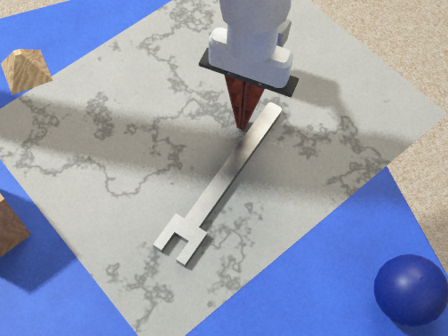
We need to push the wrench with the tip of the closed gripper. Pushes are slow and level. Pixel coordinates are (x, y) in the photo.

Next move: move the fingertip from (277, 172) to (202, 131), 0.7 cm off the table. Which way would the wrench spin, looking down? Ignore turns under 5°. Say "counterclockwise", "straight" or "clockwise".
counterclockwise
